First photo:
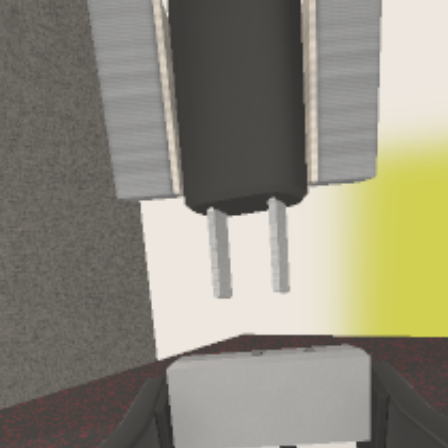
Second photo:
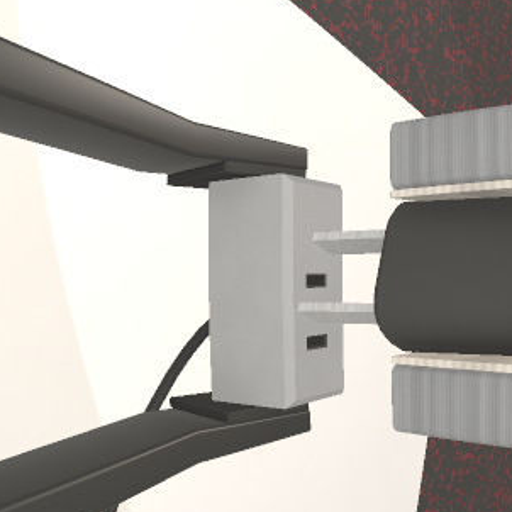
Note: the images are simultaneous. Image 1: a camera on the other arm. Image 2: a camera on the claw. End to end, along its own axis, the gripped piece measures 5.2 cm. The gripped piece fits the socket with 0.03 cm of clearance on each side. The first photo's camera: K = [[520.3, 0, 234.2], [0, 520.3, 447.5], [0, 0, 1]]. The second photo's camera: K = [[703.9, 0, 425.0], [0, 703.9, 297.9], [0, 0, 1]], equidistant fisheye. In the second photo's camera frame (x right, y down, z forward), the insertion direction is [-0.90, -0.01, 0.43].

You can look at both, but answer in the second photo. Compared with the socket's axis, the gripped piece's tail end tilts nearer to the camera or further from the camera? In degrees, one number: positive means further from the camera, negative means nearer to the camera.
0.6
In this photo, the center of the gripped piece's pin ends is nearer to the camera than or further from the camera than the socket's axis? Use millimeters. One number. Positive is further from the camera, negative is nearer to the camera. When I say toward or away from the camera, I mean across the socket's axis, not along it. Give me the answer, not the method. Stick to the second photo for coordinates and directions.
-21
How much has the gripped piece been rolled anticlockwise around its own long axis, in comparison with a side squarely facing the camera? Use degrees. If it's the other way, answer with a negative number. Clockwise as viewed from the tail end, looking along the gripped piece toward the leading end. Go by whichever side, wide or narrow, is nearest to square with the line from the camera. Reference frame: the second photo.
-21.4
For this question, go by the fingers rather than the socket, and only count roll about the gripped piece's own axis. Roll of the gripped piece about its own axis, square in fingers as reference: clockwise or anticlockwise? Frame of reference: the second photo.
clockwise
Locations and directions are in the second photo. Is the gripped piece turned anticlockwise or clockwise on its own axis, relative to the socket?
clockwise
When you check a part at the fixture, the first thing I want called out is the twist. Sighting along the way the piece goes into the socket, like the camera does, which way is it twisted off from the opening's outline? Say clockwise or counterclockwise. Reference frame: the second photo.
clockwise
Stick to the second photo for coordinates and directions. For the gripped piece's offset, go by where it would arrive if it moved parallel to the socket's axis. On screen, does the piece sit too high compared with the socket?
Yes
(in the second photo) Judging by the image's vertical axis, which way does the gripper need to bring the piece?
Down
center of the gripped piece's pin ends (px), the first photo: [251, 295]
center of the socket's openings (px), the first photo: [283, 351]
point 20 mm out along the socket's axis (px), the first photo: [279, 266]
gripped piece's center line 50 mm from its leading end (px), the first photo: [234, 8]
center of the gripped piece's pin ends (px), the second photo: [313, 277]
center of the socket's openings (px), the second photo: [316, 311]
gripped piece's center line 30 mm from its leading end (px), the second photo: [477, 276]
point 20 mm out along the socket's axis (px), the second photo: [402, 313]
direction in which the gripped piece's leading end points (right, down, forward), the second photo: [-0.91, -0.01, 0.42]
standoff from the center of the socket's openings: 13 mm
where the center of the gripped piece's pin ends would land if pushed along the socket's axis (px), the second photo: [254, 278]
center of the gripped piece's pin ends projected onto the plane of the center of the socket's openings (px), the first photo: [255, 360]
